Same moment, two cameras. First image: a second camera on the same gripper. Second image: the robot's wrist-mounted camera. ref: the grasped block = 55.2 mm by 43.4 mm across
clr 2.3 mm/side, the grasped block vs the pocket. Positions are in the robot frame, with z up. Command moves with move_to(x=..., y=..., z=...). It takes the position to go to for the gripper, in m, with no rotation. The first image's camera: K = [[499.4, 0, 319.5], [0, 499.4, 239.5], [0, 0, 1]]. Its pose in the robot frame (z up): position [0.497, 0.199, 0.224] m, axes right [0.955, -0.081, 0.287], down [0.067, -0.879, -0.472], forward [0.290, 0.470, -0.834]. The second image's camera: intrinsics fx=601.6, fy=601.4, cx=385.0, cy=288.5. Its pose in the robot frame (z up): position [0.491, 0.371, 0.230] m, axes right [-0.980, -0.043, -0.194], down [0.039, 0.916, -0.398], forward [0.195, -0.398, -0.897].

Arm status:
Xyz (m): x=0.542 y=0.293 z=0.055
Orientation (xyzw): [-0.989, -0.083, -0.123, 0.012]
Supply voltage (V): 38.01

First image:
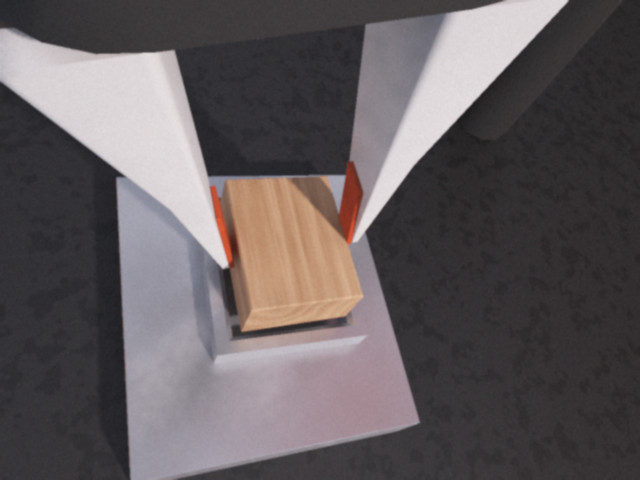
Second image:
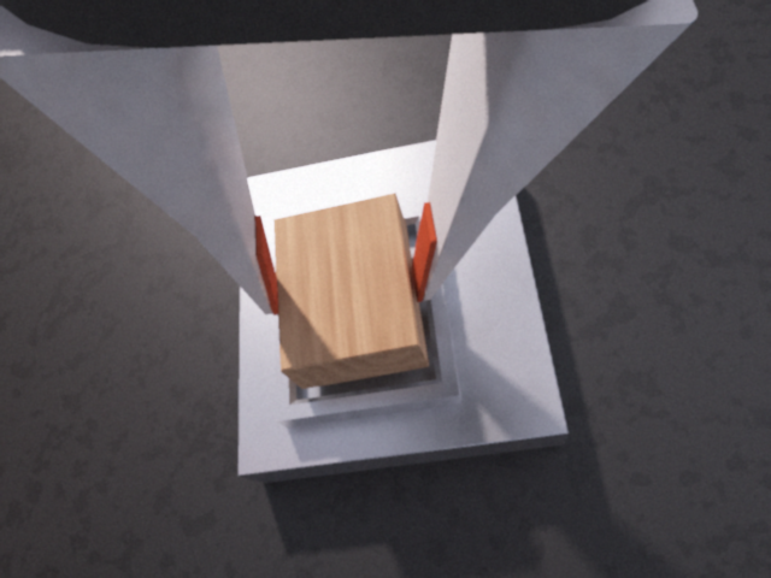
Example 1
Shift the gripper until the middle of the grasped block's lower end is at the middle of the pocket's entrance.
move_to(x=0.542, y=0.294, z=0.055)
